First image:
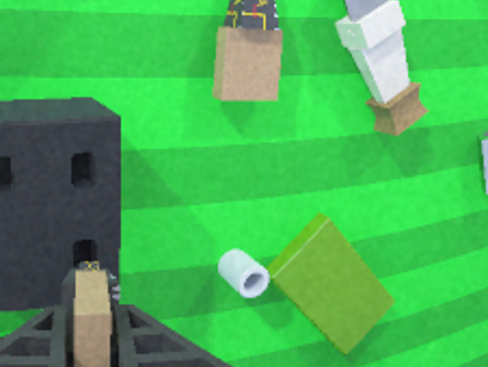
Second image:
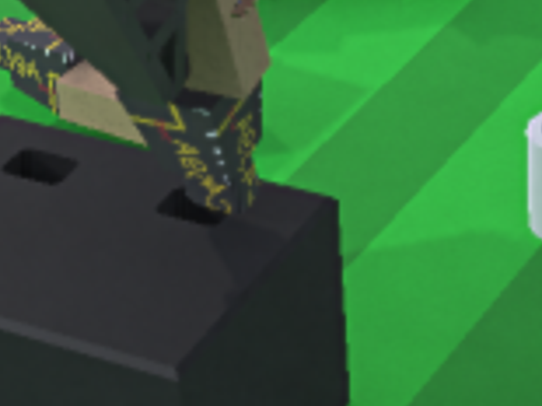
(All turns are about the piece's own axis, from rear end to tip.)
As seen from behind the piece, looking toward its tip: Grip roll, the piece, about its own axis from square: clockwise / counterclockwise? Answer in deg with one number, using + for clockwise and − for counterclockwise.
+1

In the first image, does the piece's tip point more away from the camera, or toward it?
Away
